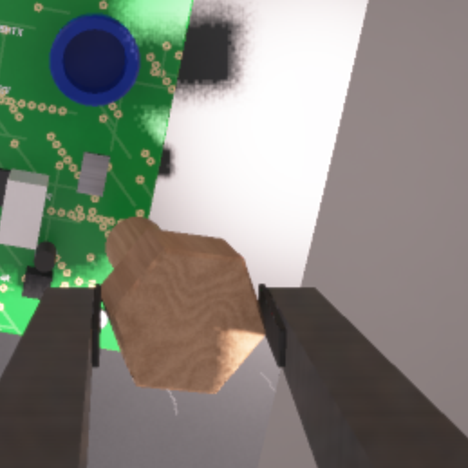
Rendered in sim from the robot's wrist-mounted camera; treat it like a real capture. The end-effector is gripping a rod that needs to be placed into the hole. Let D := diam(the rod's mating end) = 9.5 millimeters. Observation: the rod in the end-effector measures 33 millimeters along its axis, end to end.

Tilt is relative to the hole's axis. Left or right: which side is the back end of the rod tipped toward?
Right

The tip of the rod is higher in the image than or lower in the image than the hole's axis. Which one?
lower

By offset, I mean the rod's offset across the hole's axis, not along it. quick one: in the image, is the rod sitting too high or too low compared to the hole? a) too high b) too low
b
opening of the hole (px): [94, 61]
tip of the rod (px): [135, 246]
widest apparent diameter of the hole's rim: 64 px
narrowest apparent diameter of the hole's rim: 64 px
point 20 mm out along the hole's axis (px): [96, 77]
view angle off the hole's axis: 6 degrees
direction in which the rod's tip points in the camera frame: [-0.19, -0.17, 0.97]

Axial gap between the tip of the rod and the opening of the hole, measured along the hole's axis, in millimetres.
Hard to tell from nearly end-on: roughly 0 to 3 mm. A side view would settle it.
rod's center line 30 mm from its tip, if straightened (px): [148, 318]
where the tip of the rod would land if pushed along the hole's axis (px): [135, 244]
